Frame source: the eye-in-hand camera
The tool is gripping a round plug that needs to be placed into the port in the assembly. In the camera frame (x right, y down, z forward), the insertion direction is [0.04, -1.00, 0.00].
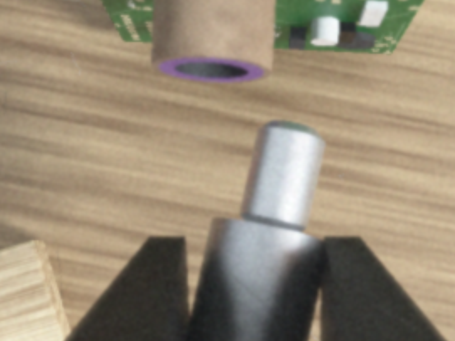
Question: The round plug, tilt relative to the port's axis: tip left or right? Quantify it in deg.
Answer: 10° right
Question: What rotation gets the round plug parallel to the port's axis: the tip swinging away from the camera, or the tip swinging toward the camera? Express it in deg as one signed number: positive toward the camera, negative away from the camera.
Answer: +1
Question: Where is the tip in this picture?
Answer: [293, 126]
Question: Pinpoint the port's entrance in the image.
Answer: [211, 70]
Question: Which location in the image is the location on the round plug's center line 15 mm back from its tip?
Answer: [269, 238]
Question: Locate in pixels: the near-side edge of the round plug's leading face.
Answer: [295, 122]
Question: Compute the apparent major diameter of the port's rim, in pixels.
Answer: 74
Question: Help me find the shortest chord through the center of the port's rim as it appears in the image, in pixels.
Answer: 16
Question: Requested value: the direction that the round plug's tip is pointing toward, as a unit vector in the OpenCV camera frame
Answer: [0.21, -0.98, 0.03]
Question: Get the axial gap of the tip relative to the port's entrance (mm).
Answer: 7.1
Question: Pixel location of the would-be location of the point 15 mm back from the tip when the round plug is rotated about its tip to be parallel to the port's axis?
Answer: [288, 241]
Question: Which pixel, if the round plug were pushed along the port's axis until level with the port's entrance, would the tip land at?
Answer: [296, 72]
